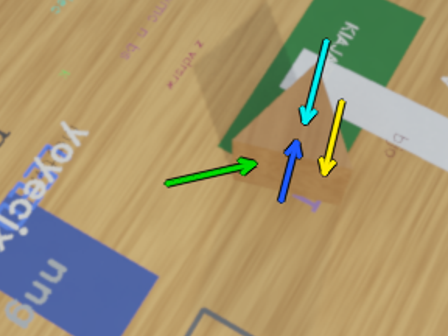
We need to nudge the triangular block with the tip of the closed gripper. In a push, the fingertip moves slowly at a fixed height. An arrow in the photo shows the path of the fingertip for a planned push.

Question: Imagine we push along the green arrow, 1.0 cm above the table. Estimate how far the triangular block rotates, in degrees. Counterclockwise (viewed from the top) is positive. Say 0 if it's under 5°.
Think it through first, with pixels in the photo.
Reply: The push goes from (167, 183) to (253, 163).
In the photo, it goes mostly right.
The center of mass is at (297, 144). Projected to the push's height, it's at (295, 154).
The push's line passes through the center of mass.
Pushing right, through the center of mass, slides it with almost no turn.
Answer: 0
